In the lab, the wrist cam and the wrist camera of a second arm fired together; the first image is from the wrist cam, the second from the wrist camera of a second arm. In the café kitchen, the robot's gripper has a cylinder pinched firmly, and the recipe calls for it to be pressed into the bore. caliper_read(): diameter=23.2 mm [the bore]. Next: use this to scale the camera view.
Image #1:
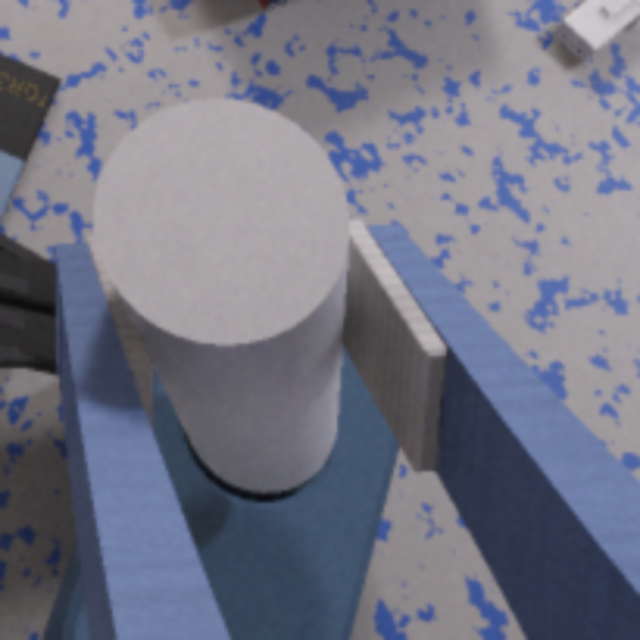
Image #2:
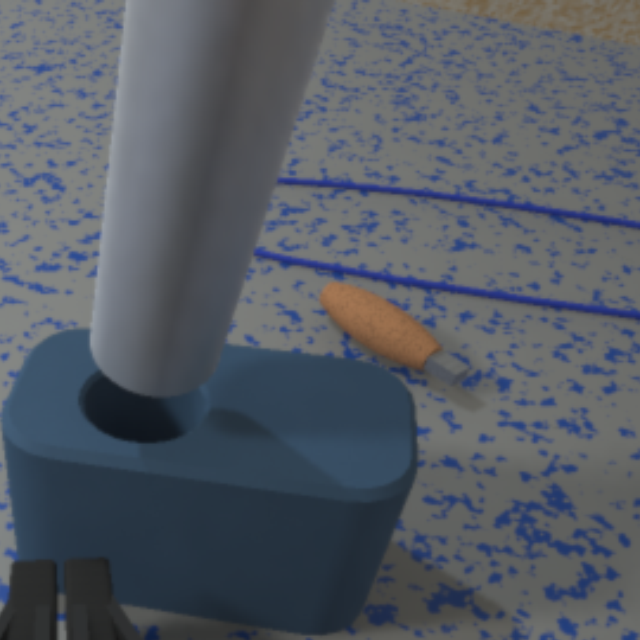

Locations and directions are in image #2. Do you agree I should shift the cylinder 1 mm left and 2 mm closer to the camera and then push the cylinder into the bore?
Not yet. That move goes the wrong way. Swing the cylinder's tail end 6 degrees left and 13 degrees farther from the camera, pivoting on its tip. Shift the cylinder 1 mm left and 2 mm farther from the camera. Then guide it straight in.
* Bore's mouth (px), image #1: (255, 425)
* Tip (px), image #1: (259, 412)
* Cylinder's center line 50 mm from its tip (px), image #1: (245, 347)
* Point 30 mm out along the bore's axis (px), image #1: (299, 383)
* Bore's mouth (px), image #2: (144, 399)
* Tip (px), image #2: (155, 344)
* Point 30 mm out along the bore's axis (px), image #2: (151, 249)
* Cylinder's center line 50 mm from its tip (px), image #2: (216, 56)
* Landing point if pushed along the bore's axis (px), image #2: (151, 406)
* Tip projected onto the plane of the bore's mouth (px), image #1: (241, 430)
